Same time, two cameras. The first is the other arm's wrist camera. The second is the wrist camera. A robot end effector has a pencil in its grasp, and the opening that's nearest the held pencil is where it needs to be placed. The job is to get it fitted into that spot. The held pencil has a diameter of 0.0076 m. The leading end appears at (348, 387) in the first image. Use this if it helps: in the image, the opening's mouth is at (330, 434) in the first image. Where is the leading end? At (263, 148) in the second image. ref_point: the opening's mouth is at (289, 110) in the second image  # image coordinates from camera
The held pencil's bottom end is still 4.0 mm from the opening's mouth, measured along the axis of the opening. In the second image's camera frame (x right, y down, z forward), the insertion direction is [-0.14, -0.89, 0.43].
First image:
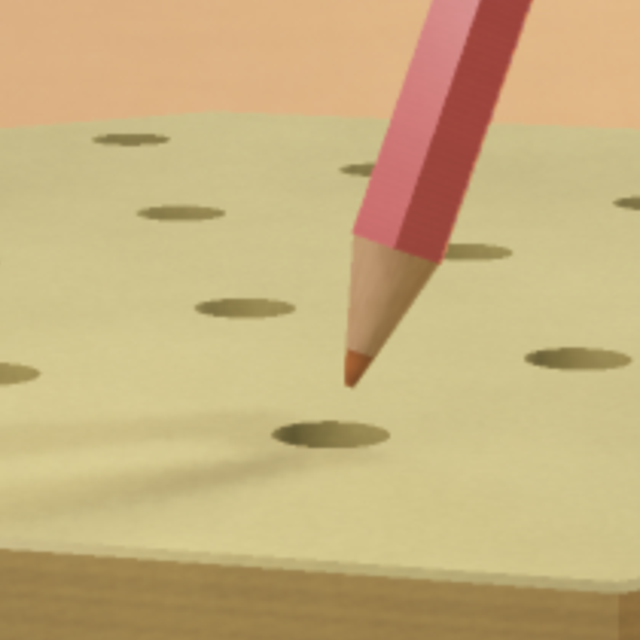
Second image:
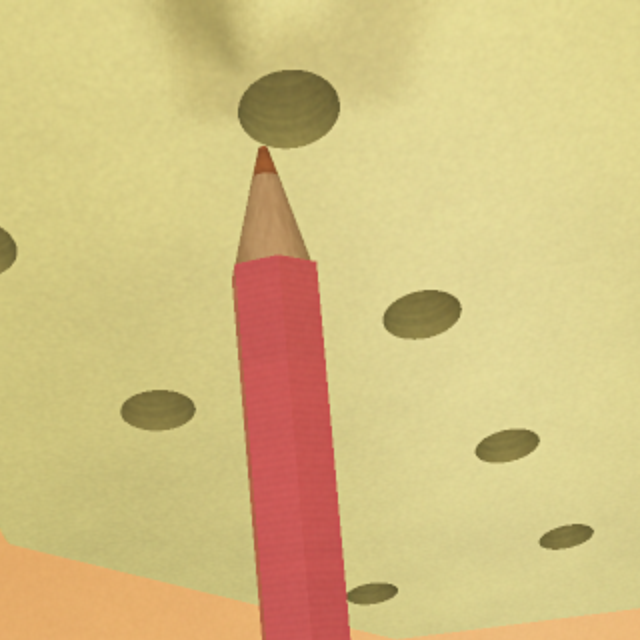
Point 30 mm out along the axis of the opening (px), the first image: (333, 21)
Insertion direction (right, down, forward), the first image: [0.00, 0.99, 0.15]
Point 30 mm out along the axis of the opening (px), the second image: (332, 409)
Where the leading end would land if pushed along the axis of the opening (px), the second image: (258, 112)
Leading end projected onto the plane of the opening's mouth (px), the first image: (348, 442)
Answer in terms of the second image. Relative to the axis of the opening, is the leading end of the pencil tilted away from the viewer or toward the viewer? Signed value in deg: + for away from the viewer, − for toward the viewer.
-21
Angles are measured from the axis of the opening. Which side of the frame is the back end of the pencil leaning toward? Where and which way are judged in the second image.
Left
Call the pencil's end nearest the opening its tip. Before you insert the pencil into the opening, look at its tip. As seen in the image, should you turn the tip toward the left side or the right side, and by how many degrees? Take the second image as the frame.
The left side, 3 degrees
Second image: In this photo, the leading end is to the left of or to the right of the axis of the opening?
Left
